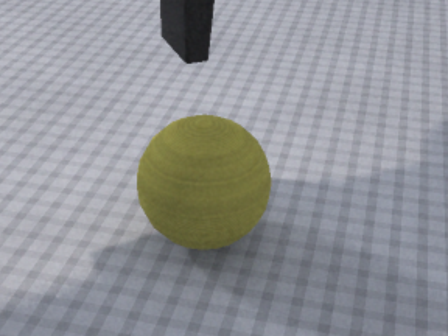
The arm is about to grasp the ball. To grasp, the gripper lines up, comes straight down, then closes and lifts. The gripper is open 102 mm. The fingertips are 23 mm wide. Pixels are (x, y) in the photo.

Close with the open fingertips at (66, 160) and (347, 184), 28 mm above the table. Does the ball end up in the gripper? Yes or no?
Yes
